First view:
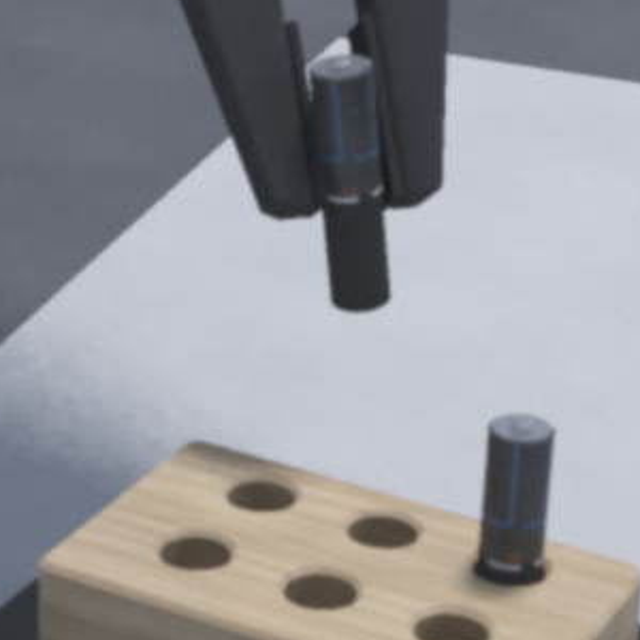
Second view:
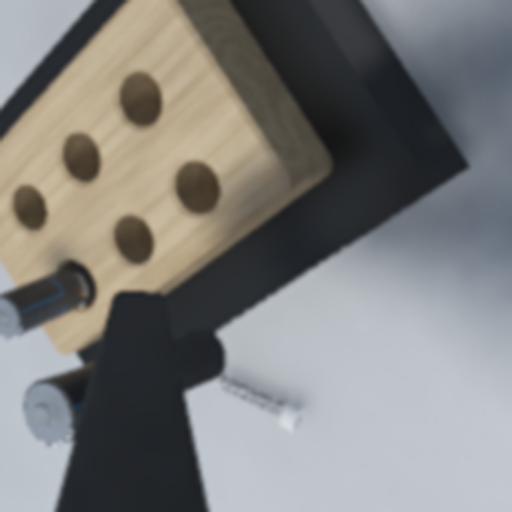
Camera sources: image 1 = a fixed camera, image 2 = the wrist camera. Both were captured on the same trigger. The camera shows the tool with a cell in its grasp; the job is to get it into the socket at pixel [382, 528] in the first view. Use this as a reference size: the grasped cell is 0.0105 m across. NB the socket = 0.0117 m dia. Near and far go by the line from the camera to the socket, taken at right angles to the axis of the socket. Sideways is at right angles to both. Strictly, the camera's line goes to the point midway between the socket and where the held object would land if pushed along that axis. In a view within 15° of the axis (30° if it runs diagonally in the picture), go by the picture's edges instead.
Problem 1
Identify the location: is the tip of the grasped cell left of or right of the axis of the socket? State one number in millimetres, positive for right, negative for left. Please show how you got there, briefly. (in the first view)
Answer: Tip at (361, 300), socket at (382, 528)
Gap along the axis ≈ 24.2 mm
Pushed straight in, it lands at (353, 425)
Its miss has a component of 35.3 px left
Scale that way ≈ 5.91 px/mm
Offset = 35.3 / 5.91 = 6.0 mm
Answer: -6.0
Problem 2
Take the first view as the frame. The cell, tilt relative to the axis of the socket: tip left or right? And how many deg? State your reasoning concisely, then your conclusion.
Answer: Tip at (361, 300)
30 mm back along its center line: (346, 142)
If it were straight, that would be at (370, 137)
The difference has a component of 23.2 px left
At about 5.97 px/mm, that's 23.2 / 5.97 = 3.9 mm
Its tail end leans asin(3.9 / 30) = 7° that way, so its tip points right
Answer: right, 7°
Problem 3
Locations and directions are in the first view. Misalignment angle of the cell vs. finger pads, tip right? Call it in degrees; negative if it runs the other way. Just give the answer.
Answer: 8
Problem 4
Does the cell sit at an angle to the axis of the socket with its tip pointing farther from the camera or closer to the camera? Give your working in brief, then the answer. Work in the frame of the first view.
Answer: Tip at (361, 300)
30 mm back along its center line: (346, 142)
If it were straight, that would be at (370, 137)
The difference has a component of 4.5 px closer to the camera
At about 2.12 px/mm, that's 4.5 / 2.12 = 2.1 mm
Its tail end leans asin(2.1 / 30) = 4° that way, so its tip points farther from the camera
Answer: farther
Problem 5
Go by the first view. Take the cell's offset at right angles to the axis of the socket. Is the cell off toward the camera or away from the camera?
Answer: away from the camera
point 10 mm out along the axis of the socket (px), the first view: (386, 474)
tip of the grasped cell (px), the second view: (204, 354)
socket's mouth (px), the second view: (131, 240)
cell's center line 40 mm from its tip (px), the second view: (64, 407)
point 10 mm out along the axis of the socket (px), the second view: (103, 251)
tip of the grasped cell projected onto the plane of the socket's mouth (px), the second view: (266, 315)
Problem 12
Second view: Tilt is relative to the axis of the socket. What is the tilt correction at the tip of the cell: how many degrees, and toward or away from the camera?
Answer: 4° toward the camera
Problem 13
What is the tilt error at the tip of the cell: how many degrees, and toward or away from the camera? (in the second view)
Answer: 4° away from the camera
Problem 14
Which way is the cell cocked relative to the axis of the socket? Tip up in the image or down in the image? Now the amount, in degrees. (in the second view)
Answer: down, 7°
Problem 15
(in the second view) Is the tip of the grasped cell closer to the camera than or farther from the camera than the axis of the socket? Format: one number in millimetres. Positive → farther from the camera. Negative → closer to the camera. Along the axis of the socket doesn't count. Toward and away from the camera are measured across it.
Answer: -24.2
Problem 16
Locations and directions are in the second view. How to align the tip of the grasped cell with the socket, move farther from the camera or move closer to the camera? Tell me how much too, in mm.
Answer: farther, 24.2 mm
